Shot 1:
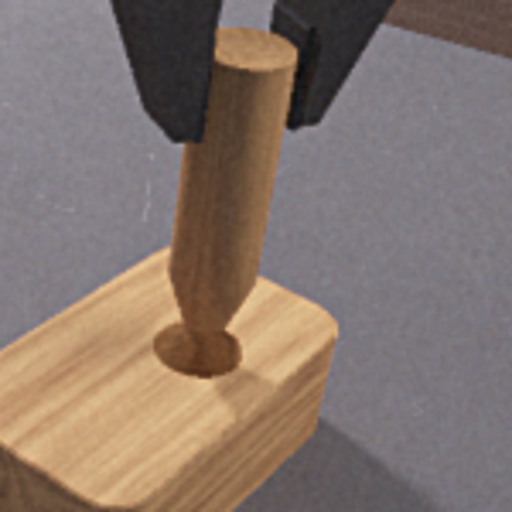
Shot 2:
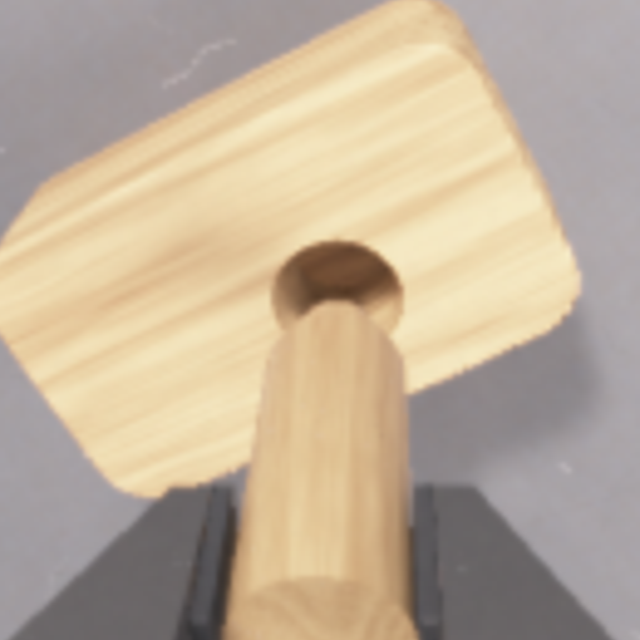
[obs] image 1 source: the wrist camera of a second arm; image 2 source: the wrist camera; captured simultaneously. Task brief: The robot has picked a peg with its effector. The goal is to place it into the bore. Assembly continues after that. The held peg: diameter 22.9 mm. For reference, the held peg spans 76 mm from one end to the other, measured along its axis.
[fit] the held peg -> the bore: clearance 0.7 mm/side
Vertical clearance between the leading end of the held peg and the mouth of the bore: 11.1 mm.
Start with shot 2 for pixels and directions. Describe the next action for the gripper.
Shift the peg 1 mm towards the camera. Then guide it straight in.
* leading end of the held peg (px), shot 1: (205, 317)
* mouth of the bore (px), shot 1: (198, 348)
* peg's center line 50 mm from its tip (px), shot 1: (231, 148)
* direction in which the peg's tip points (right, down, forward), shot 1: [-0.12, 0.82, 0.56]
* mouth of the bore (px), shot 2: (337, 300)
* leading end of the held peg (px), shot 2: (337, 334)
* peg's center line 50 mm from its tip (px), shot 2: (327, 514)
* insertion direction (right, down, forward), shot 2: [-0.02, -0.33, 0.95]
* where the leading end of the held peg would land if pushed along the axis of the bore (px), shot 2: (339, 304)
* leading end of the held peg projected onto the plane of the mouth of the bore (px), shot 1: (200, 350)
